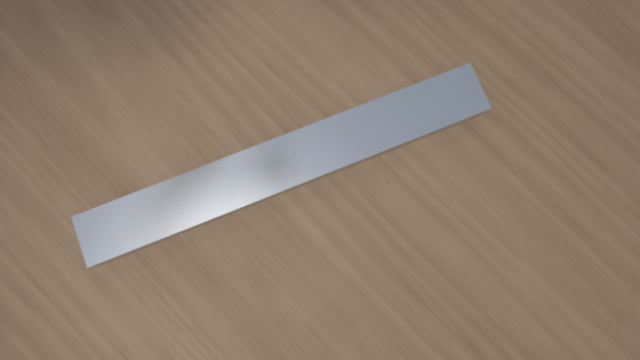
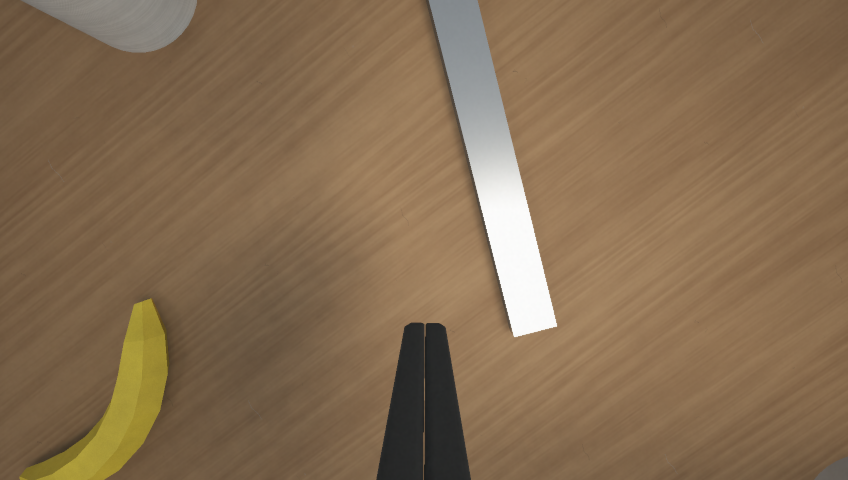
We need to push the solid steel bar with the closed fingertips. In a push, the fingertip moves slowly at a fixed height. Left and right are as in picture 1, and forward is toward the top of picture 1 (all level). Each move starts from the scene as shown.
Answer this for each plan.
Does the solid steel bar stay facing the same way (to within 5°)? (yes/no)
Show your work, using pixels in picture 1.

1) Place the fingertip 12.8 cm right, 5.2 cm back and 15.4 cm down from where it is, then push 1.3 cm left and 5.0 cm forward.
Center of mass: [286, 163]
Path: [367, 191] to [345, 112]
Looking along the push, its line passes 4.3 cm right of the center of mass.
Pushing on the right turns it counterclockwise.
Answer: no

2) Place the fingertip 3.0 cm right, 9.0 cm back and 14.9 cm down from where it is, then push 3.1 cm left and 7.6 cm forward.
Center of mass: [286, 163]
Path: [201, 255] to [156, 127]
Looking along the push, its line passes 6.5 cm left of the center of mass.
Pushing on the left turns it clockwise.
Answer: no

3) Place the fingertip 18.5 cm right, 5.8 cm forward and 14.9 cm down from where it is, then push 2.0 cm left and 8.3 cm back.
Center of mass: [286, 163]
Path: [456, 16] to [428, 145]
Looking along the push, its line passes 8.1 cm left of the center of mass.
Pushing on the left turns it clockwise.
Answer: no

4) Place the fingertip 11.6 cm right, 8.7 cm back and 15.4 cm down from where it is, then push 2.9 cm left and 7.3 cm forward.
Center of mass: [286, 163]
Path: [348, 249] to [300, 129]
Looking along the push, its line passes 1.5 cm right of the center of mass.
Pushing on the right turns it counterclockwise.
Answer: no

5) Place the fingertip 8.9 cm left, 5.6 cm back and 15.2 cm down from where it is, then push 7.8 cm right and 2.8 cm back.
Center of mass: [286, 163]
Path: [3, 196] to [132, 243]
Looking along the push, its line passes 7.5 cm right of the center of mass.
Pushing on the right turns it counterclockwise.
Answer: no
